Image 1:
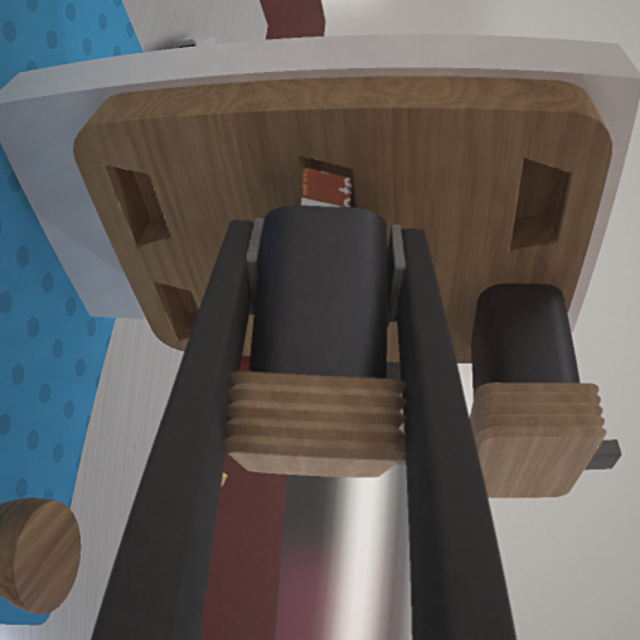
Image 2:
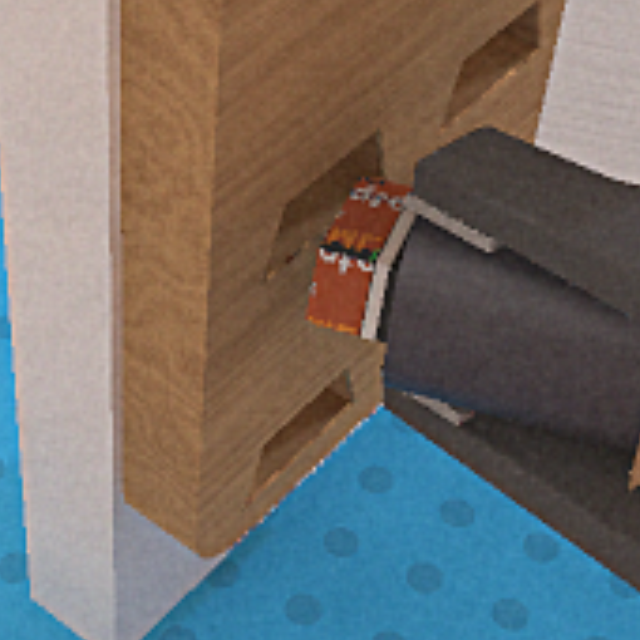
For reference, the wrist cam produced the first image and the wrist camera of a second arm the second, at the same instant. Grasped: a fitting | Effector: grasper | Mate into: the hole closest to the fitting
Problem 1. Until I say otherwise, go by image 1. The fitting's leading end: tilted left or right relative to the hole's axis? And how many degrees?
6° left
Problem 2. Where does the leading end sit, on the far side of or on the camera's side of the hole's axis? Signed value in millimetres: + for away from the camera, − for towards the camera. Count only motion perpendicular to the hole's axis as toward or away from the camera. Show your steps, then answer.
Image 1: leading end at (326, 200), hole at (330, 205)
Image 2: leading end at (336, 239), hole at (330, 198)
Let g be the gap along the axis, d the offset away from image 1's camera, and s the offset to the right in image 1
s ≈ -1.2 mm
In image 1 it looks -1.3 mm out along the axis: 0.64 g + 0.77 d = -1.3
In image 2 it looks 4.1 mm out along the axis: 0.91 g + 0.34 d - 0.22 s = 4.1
Solving: g = 7.0 mm, d = -7.5 mm
Answer: -7.5
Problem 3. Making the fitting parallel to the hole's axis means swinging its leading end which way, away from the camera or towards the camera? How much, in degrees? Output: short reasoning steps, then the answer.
If it were straight, the fitting would be seen about 39° from end-on
It's seen about 58° from end-on
Its back end leans 58 - 39 = 19° away from the camera, so its leading end points towards the camera
Answer: 19° away
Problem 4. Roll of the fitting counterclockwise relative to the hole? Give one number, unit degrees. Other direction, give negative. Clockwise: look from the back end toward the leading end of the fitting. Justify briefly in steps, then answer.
Across its leading end, its midline runs from (306, 199) to (347, 201)
Matched to the hole, that would run from (306, 201) to (347, 199)
So it's rolled about 8° clockwise
Answer: -8
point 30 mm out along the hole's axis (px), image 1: (316, 284)
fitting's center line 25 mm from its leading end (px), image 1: (322, 287)
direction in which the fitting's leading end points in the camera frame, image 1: [0.05, -0.91, 0.42]
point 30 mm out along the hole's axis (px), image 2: (483, 286)
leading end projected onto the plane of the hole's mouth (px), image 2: (302, 219)
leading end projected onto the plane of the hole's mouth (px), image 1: (329, 184)
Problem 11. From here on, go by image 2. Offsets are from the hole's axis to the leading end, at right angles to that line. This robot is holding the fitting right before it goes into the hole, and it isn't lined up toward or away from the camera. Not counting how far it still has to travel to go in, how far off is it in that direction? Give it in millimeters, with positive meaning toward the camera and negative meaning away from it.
+5.4 mm
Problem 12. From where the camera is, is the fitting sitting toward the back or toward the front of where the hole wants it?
front
